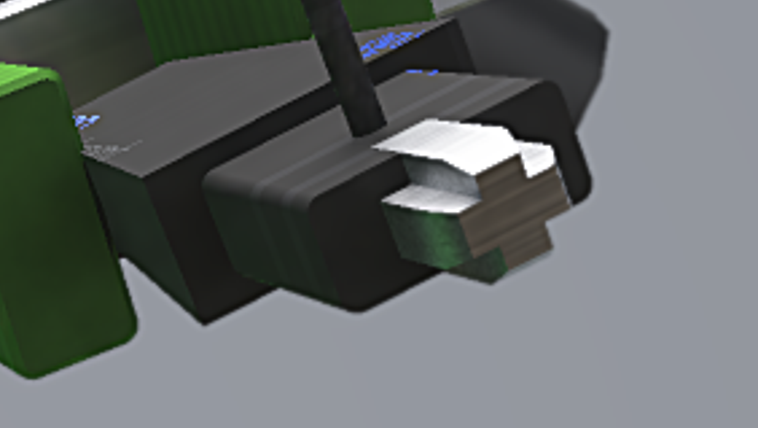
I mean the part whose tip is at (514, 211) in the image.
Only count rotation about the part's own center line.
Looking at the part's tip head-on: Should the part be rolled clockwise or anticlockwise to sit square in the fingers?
clockwise
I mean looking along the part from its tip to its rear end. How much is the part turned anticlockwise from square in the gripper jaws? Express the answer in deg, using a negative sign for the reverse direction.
5
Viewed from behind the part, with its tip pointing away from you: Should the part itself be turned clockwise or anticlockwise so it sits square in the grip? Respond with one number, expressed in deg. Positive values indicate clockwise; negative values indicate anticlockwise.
-5
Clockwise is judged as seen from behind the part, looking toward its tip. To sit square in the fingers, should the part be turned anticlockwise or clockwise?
anticlockwise
